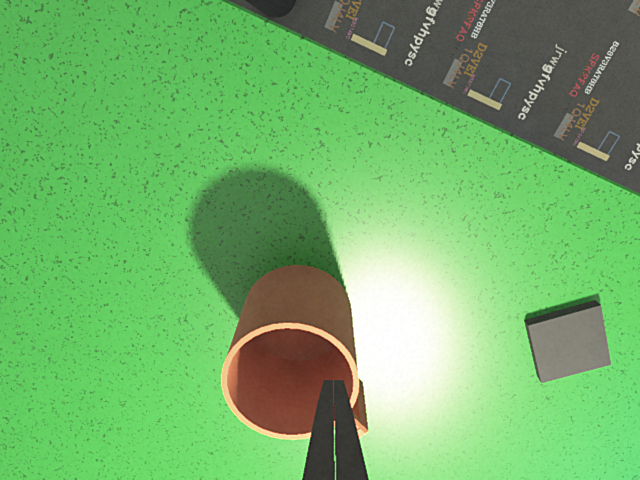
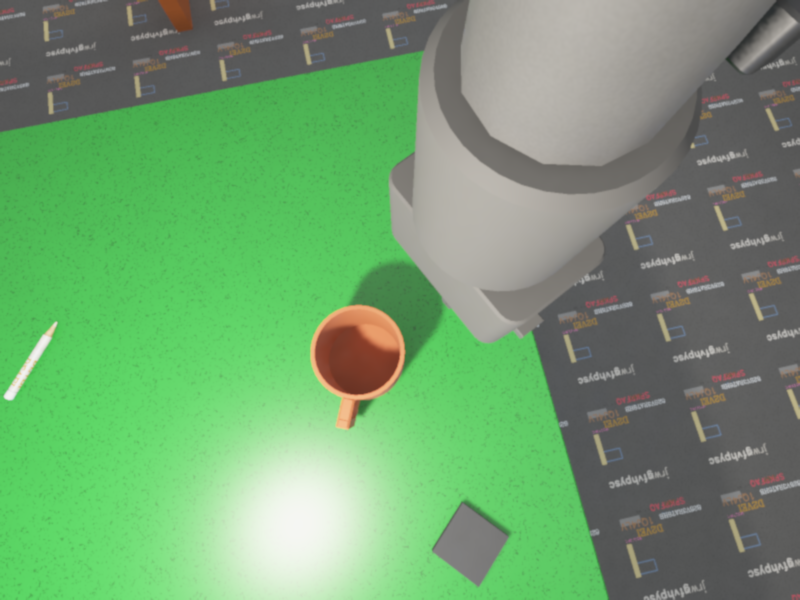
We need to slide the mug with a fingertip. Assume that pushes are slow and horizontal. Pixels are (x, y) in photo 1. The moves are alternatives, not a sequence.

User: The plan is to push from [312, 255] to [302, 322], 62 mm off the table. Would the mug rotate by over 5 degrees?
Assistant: No.

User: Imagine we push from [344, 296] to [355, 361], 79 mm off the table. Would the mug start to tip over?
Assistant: No

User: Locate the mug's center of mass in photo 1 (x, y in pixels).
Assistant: [300, 345]

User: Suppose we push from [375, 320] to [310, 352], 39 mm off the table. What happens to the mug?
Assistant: It slides, and turns clockwise by about 15° (seen from above).

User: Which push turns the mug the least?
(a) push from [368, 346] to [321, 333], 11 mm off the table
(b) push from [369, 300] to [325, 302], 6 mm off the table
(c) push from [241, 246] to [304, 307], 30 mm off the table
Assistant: (a)

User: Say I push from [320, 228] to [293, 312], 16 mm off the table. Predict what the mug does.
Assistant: It slides, and turns counterclockwise by about 15° (seen from above).

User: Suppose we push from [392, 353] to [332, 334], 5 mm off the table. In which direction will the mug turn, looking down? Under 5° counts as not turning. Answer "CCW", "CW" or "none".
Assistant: none

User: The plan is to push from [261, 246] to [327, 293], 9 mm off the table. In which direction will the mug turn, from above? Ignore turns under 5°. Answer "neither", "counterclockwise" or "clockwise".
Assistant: clockwise

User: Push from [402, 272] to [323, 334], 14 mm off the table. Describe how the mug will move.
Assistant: It slides, and turns clockwise by about 20° (seen from above).

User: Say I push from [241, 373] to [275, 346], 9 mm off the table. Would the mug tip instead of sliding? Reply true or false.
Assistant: false

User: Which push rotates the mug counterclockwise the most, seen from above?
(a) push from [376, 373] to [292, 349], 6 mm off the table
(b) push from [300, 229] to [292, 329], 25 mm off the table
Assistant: (b)
